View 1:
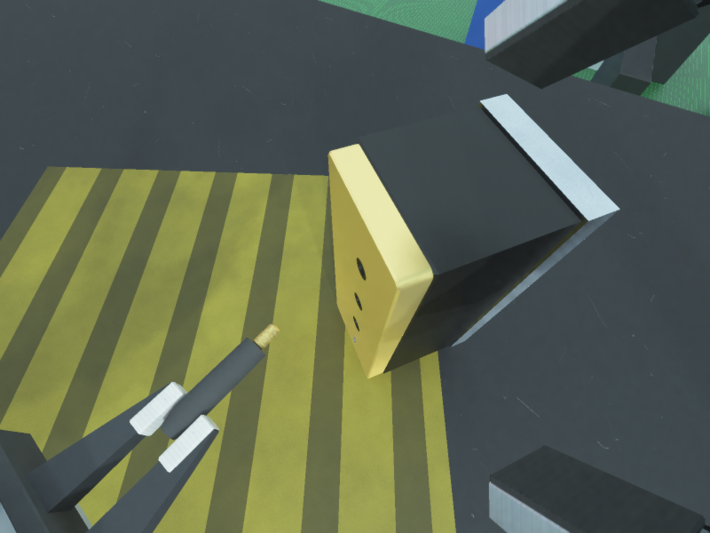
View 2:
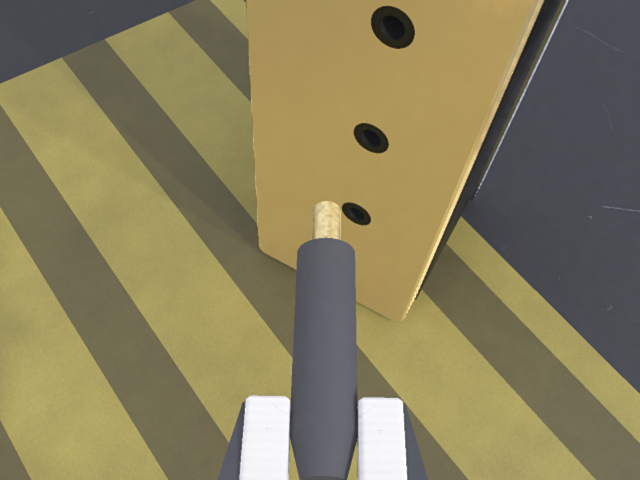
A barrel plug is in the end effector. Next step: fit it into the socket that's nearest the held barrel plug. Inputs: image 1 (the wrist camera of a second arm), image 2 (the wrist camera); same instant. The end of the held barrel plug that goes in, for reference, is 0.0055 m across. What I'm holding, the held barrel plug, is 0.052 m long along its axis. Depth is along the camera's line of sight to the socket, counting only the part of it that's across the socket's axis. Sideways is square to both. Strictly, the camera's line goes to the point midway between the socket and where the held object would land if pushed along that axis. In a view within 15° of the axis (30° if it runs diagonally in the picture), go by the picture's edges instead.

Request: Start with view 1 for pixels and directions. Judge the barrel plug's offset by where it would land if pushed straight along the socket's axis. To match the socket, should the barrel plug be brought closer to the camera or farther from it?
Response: Closer

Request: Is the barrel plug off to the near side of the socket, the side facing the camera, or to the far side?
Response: far

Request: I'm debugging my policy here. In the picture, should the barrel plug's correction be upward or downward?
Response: Upward

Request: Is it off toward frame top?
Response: No

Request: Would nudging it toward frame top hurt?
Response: No

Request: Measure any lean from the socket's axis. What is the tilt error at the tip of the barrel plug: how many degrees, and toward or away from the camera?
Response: 15° away from the camera

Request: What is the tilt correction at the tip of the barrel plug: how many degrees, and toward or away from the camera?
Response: 15° toward the camera

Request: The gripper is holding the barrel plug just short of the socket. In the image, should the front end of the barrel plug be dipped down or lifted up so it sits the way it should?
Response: down

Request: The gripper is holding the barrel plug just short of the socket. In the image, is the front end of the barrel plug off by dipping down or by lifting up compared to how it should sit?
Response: up

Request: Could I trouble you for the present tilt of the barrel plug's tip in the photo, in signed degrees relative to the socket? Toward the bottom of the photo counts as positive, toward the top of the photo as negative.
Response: -24°
